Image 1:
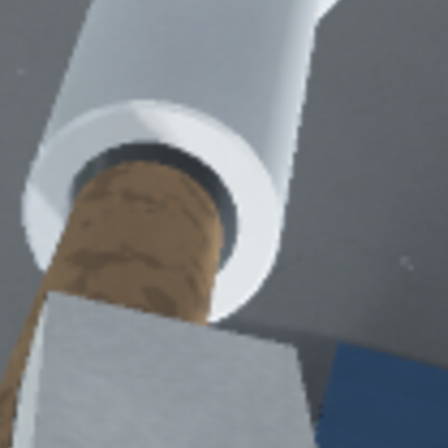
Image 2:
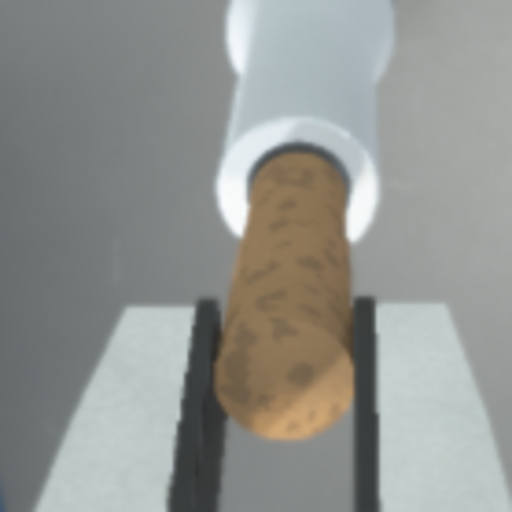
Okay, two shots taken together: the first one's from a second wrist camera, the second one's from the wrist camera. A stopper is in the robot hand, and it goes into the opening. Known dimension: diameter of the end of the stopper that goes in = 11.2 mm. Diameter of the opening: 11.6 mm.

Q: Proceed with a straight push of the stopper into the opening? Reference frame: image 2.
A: Yes. It's lined up and straight, so push it straight in.
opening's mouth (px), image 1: [150, 221]
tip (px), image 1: [145, 231]
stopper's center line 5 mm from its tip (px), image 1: [135, 268]
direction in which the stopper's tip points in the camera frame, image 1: [0.12, -0.41, 0.90]
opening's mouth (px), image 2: [298, 191]
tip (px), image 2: [298, 196]
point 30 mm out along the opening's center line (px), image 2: [288, 325]
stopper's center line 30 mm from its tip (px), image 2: [288, 329]
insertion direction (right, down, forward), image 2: [0.02, -0.34, 0.94]
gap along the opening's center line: 1.6 mm
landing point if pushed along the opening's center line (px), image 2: [299, 190]
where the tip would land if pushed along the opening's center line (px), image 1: [148, 219]
